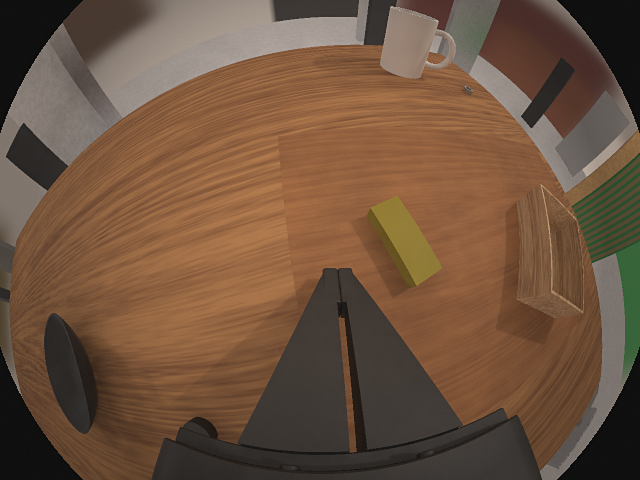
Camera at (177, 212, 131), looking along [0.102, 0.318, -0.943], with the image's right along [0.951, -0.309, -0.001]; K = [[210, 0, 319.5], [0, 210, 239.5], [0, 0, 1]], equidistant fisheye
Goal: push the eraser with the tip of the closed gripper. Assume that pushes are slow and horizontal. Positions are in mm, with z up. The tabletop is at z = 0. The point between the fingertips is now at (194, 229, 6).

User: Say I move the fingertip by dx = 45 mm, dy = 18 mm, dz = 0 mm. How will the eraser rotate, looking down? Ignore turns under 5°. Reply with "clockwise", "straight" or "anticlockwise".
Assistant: clockwise

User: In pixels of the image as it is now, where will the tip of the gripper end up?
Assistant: (390, 229)

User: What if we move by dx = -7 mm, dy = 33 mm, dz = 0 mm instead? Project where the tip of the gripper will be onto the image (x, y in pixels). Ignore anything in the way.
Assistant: (309, 231)
